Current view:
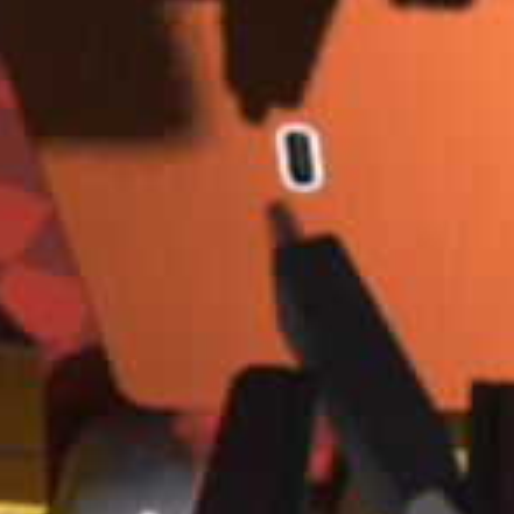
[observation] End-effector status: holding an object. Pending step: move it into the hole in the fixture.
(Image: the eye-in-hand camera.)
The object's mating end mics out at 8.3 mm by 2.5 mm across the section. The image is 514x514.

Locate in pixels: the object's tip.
(278, 228)
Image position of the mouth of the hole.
(299, 158)
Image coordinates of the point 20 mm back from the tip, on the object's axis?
(359, 378)
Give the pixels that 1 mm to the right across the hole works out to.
10.0
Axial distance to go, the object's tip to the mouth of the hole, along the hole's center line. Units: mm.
11 mm
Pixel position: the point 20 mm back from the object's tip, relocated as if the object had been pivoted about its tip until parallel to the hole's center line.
(263, 405)
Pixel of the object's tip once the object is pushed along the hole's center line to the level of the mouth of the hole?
(285, 144)
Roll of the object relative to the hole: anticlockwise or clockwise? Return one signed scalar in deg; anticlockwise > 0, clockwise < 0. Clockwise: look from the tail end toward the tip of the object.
-2.8
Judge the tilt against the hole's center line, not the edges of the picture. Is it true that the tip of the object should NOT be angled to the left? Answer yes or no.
yes
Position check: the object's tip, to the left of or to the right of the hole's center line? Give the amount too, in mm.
2 mm left
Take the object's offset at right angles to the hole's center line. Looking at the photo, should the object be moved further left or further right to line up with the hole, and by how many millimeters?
Further right, 2 mm
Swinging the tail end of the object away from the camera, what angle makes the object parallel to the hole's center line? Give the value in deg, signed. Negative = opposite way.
+8.3
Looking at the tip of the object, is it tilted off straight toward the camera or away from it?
Away
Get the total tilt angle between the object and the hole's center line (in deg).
25.7
